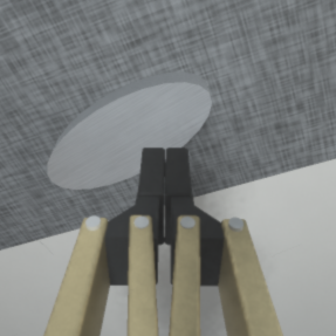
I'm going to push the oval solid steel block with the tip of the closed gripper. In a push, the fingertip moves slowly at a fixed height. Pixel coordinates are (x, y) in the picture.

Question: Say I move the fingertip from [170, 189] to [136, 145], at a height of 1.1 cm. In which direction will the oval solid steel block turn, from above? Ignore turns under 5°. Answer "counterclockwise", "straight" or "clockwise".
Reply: straight
